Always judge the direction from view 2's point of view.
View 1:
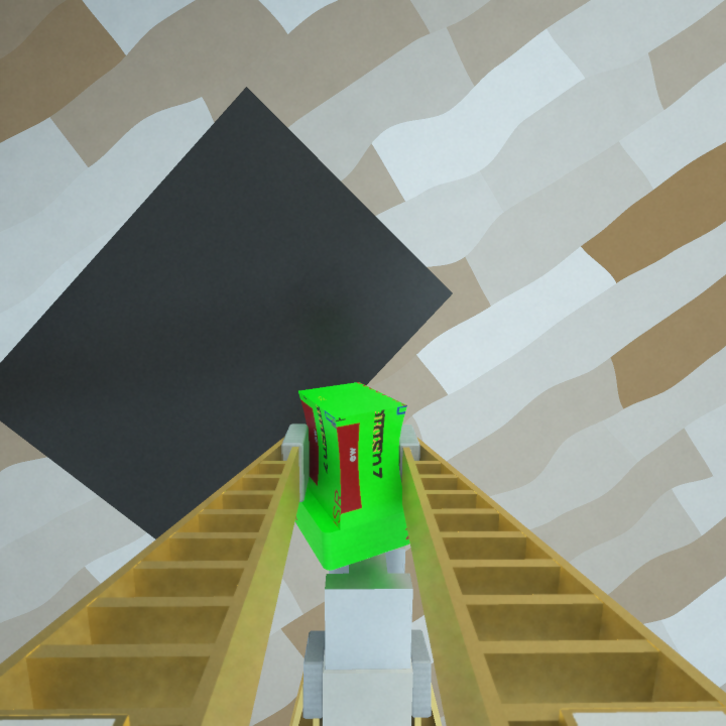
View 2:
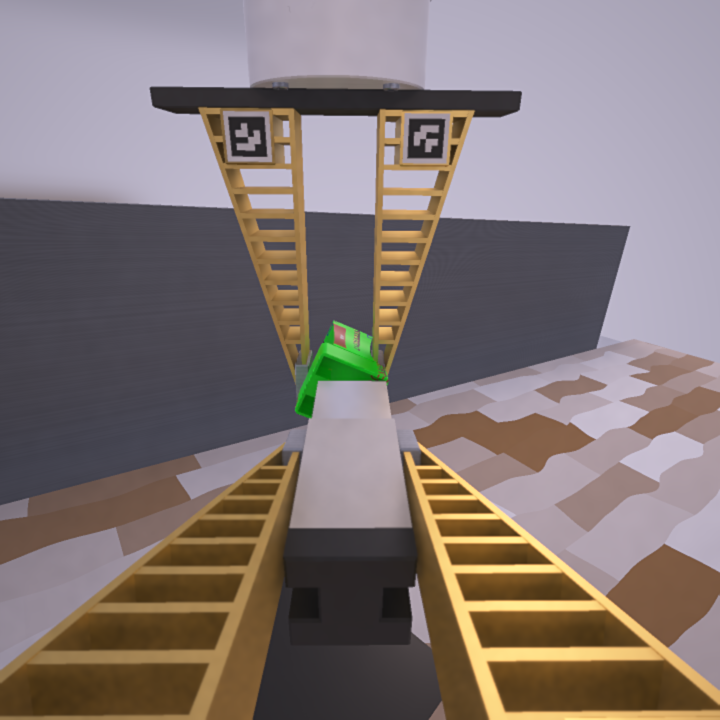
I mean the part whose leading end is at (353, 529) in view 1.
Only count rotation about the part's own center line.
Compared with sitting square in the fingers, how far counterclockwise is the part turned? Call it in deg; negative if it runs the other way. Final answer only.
-25

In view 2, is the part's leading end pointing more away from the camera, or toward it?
Toward

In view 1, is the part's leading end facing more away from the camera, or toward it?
Away
